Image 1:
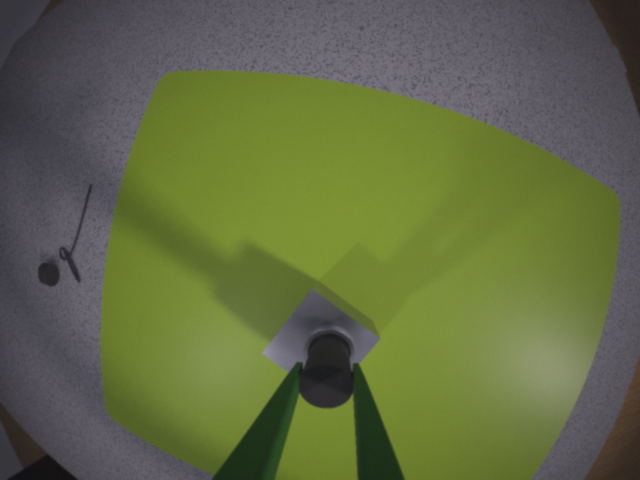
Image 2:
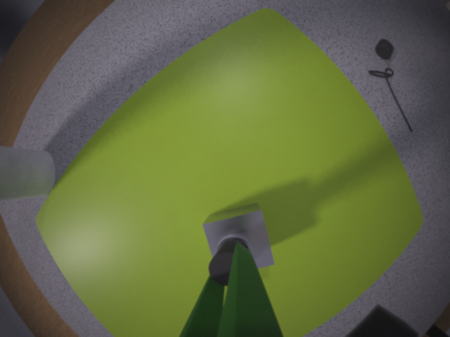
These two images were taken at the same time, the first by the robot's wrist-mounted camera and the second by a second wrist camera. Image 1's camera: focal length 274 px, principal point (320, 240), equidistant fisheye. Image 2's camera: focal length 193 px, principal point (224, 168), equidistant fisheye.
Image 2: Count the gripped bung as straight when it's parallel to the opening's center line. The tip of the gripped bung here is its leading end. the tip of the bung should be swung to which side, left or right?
left
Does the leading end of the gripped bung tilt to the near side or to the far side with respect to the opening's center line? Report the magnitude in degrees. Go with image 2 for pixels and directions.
Far side, 3°
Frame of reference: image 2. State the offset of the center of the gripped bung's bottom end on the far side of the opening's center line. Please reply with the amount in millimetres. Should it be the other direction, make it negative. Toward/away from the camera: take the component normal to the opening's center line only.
-1
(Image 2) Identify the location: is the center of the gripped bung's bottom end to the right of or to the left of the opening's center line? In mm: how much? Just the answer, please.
Left, 1 mm
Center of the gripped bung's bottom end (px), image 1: (329, 356)
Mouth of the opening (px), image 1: (329, 353)
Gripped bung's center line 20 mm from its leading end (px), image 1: (327, 373)
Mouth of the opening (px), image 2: (234, 253)
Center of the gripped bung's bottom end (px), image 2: (233, 253)
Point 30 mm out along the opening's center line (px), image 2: (233, 269)
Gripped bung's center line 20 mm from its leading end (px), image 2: (230, 262)
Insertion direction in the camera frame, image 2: [0.07, 0.03, 1.00]
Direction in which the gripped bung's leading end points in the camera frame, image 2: [0.15, 0.09, 0.98]
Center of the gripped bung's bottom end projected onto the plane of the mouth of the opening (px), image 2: (233, 253)
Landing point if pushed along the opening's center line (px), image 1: (329, 355)
